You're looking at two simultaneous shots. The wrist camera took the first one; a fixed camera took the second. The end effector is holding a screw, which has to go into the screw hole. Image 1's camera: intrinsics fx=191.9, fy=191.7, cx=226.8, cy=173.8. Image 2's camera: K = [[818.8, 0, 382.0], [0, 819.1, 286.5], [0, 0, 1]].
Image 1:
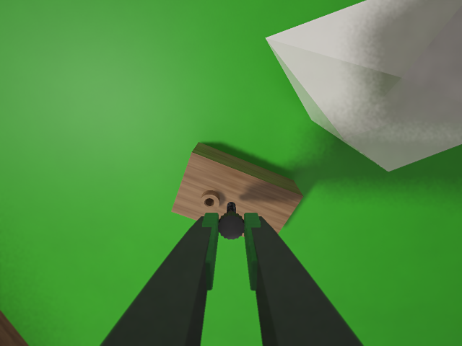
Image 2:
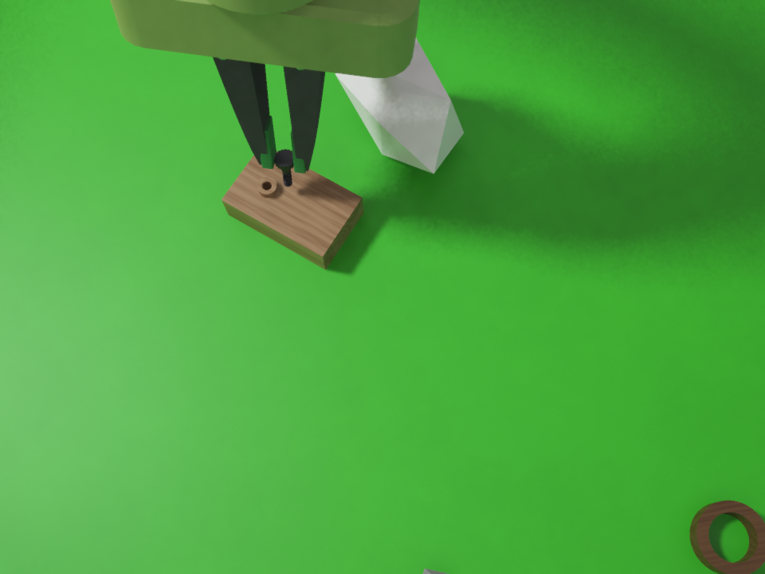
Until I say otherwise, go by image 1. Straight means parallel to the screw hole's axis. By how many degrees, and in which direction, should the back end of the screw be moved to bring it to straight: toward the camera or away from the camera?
10°, away from the camera
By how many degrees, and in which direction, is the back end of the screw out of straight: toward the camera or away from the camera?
10°, toward the camera
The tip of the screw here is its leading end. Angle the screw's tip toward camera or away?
toward
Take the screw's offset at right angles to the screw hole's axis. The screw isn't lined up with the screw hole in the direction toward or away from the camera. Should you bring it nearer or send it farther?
Farther
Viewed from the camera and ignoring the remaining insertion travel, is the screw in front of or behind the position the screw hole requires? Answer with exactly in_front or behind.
in_front
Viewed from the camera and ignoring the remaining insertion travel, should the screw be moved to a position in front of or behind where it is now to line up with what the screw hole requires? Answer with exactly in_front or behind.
behind
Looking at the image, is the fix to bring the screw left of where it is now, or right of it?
The fix is to bring it left.
